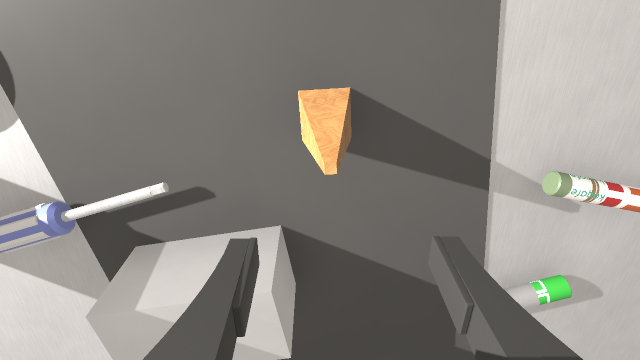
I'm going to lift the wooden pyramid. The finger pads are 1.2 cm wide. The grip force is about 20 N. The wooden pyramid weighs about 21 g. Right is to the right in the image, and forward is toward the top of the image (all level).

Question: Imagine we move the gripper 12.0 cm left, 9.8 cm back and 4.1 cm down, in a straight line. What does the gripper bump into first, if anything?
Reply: Nothing
